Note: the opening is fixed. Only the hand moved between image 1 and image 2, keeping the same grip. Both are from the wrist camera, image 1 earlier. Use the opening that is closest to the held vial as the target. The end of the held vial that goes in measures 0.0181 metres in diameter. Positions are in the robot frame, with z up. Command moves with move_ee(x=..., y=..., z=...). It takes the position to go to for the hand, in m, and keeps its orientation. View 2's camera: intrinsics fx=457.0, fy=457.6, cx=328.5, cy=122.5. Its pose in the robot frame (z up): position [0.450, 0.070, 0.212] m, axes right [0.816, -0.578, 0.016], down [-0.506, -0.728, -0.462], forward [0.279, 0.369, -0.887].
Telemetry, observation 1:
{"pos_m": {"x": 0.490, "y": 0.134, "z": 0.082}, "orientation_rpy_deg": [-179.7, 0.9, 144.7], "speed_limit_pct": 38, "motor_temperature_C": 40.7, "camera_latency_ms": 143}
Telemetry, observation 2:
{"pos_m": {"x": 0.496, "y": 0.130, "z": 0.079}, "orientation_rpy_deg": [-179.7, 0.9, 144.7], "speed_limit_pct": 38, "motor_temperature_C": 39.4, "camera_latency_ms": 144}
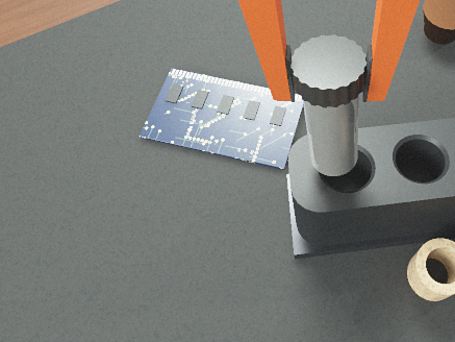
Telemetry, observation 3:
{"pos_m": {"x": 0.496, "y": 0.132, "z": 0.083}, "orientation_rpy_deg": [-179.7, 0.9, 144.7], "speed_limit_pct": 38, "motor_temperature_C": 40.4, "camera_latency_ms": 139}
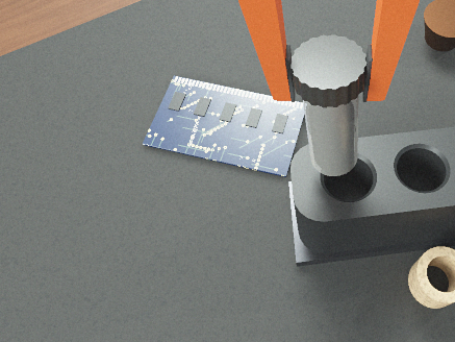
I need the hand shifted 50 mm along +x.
move_ee(x=0.546, y=0.132, z=0.083)
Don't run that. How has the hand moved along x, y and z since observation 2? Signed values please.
{"x": 0.000, "y": 0.002, "z": 0.004}
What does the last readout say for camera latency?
139 ms
